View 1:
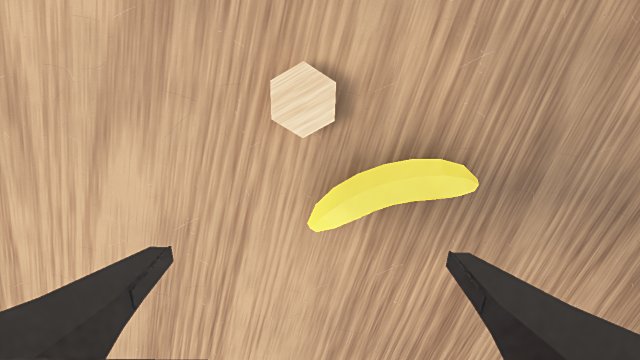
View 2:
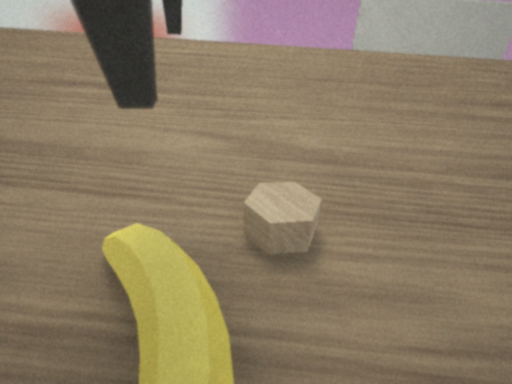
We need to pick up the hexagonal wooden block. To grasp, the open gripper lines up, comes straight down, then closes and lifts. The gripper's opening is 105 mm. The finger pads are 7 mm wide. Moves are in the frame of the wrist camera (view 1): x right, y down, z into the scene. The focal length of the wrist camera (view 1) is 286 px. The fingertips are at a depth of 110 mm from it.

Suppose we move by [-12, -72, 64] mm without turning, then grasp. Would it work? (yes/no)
yes

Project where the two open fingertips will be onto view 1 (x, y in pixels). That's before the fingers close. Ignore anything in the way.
[207, 106] and [380, 112]

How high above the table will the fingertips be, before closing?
7 mm
